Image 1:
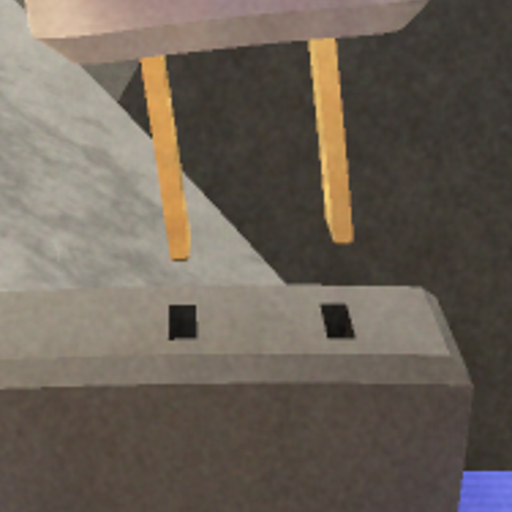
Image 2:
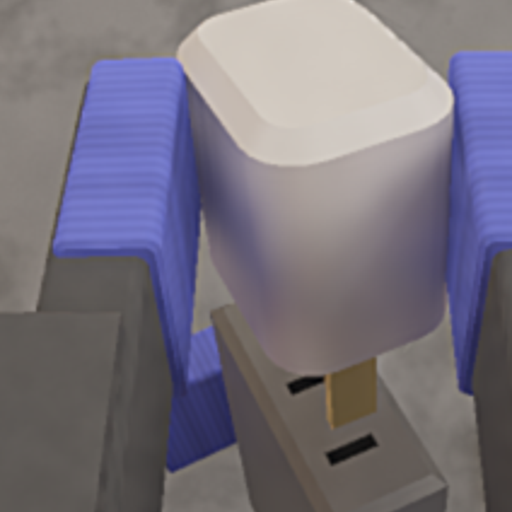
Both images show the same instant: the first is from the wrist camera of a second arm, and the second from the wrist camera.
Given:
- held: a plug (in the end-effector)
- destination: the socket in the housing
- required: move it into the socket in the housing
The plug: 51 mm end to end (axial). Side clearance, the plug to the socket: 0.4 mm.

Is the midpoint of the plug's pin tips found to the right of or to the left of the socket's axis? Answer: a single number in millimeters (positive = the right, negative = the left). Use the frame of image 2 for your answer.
0.3
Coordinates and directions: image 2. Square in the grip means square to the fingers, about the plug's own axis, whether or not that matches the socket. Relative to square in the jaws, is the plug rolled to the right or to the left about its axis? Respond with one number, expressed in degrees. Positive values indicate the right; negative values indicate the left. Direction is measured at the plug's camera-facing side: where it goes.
25
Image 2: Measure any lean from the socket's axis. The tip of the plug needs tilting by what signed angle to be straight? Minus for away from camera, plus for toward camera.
-7°
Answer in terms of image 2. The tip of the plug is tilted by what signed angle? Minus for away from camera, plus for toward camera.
+7°
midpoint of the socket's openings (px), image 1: [260, 320]
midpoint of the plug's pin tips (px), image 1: [260, 241]
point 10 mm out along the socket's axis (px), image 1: [260, 206]
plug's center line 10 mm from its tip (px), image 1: [246, 122]
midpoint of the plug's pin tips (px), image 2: [331, 385]
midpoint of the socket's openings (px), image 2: [331, 414]
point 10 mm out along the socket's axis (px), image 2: [328, 372]
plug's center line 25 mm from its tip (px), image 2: [321, 243]
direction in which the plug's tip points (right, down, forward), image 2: [0.09, 0.73, 0.68]
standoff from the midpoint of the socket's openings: 6.9 mm
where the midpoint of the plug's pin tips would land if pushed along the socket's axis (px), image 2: [333, 413]
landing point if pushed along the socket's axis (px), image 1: [260, 319]
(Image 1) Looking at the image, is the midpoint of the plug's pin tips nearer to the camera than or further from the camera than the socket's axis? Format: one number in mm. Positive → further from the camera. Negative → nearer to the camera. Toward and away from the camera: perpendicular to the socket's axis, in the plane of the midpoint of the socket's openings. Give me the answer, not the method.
0.3
